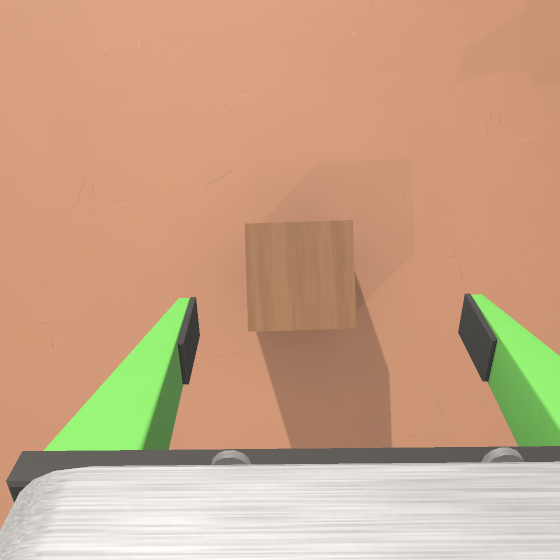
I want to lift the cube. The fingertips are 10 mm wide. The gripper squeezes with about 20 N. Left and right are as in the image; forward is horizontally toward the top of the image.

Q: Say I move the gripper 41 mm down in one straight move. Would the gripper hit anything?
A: No
